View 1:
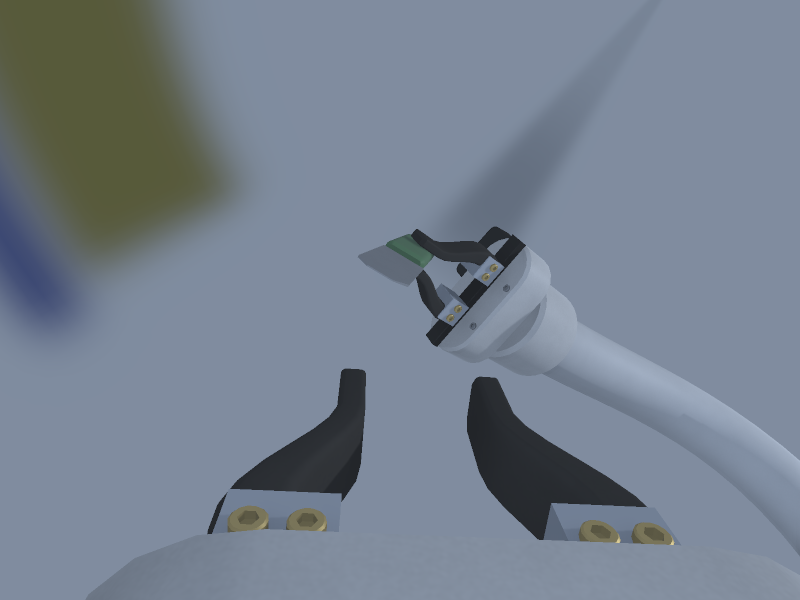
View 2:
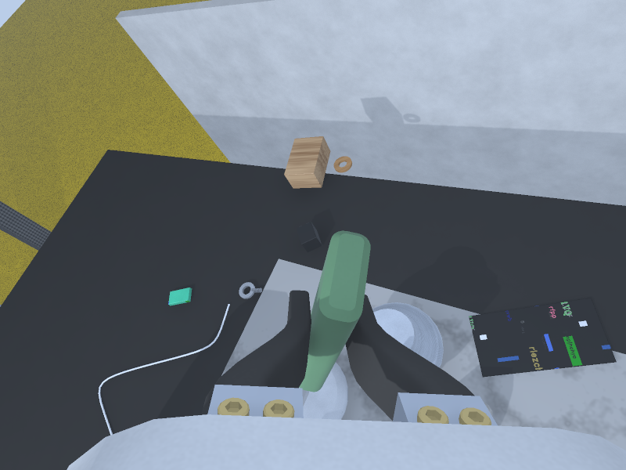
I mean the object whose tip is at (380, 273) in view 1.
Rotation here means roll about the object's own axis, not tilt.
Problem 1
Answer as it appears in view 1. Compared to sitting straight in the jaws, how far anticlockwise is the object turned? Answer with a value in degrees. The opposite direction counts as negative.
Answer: 9

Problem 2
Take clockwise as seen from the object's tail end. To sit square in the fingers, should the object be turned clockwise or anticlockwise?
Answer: Anticlockwise

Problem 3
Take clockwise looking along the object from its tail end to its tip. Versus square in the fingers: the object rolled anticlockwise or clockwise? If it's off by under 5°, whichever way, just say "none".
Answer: Clockwise
